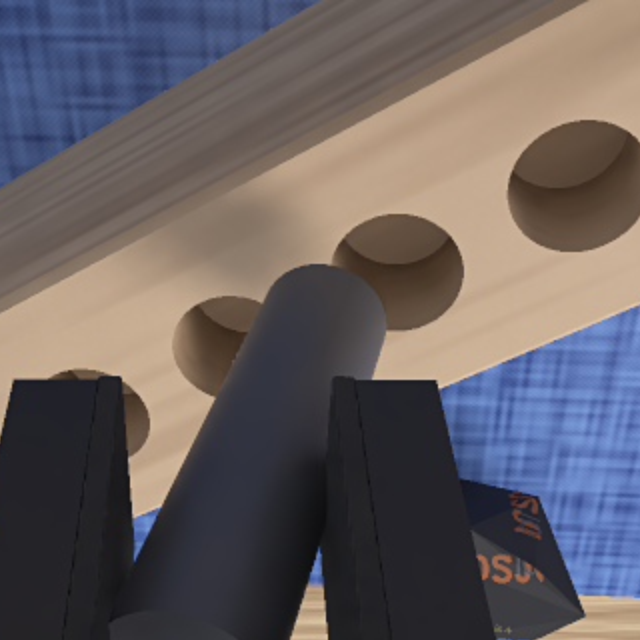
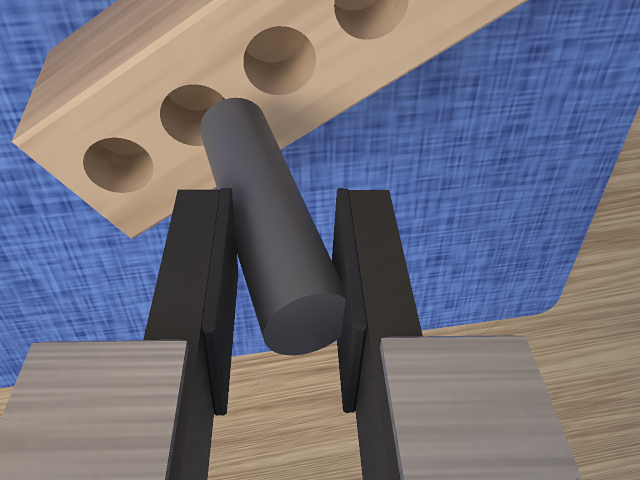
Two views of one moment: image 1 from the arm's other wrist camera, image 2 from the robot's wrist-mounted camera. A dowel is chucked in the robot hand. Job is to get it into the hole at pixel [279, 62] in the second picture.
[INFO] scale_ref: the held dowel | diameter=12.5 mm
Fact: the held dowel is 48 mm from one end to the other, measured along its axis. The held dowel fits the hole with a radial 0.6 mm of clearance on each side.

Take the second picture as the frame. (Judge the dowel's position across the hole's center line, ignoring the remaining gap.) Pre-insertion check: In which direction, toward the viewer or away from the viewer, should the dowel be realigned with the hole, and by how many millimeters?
Toward the viewer, 8.0 mm
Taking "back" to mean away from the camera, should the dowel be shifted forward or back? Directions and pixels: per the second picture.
forward
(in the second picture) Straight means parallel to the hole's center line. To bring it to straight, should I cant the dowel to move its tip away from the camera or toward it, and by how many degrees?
Tip away from the camera, 3°
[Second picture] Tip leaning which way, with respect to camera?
Toward the camera.
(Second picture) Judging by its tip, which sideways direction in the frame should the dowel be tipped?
Right
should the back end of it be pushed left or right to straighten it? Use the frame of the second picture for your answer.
left
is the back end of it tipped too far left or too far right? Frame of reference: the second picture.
right
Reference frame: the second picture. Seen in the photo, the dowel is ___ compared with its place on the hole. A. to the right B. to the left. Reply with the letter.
B
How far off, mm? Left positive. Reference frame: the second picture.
10.6 mm
